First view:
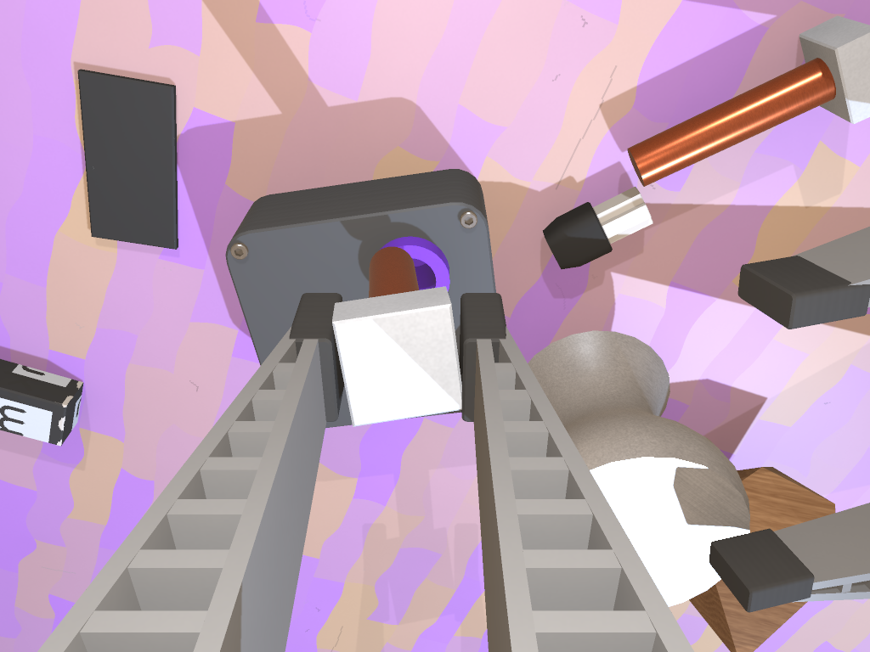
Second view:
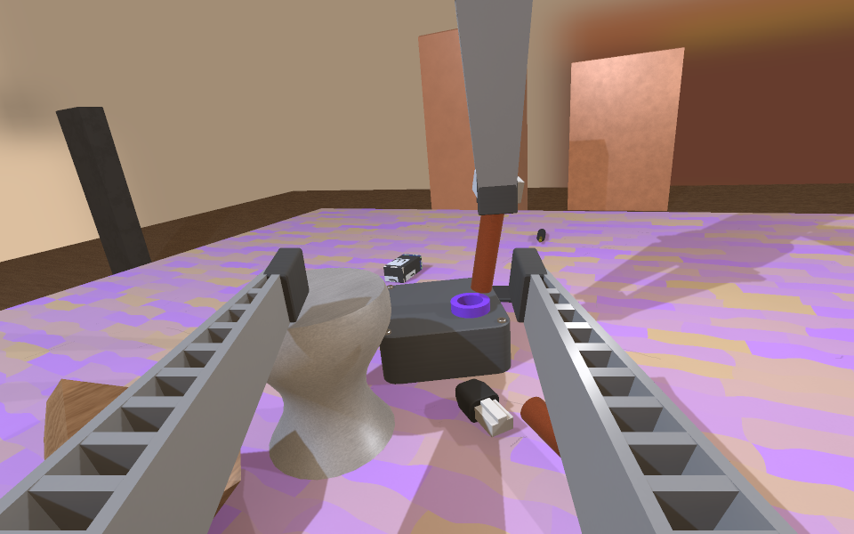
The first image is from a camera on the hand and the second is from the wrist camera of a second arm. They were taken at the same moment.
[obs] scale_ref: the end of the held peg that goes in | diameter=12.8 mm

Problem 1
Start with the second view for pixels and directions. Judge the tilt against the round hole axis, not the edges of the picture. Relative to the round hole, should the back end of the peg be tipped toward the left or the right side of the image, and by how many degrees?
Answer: Toward the left side, 10 degrees

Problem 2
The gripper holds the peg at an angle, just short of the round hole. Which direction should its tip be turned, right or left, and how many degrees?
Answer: Right, 10 degrees

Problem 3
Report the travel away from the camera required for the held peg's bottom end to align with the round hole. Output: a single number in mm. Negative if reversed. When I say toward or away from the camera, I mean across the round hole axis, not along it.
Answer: -4.9

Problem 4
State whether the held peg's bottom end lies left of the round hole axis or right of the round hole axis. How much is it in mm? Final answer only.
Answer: 7.0 mm right

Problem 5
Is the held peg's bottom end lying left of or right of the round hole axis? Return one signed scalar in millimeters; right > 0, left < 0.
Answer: 7.0

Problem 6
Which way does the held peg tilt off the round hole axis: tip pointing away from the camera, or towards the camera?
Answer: away

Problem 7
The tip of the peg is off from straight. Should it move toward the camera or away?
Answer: toward
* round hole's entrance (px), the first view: (410, 281)
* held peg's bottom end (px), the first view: (391, 268)
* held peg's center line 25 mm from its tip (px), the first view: (394, 296)
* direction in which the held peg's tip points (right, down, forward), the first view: [-0.08, -0.36, 0.93]
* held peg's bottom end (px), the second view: (481, 288)
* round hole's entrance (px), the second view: (470, 300)
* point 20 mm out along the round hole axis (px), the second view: (468, 268)
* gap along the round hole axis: 5.4 mm
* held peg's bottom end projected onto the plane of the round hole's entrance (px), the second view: (481, 296)
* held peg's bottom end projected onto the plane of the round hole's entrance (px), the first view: (392, 260)
